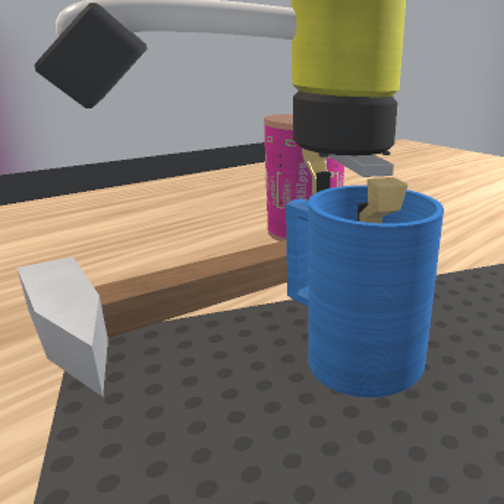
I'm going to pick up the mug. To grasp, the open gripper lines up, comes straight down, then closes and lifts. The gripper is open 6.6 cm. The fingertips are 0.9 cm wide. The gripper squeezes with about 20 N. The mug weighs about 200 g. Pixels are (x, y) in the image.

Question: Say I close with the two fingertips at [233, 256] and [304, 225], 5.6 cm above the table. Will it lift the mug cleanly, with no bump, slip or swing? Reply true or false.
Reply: false
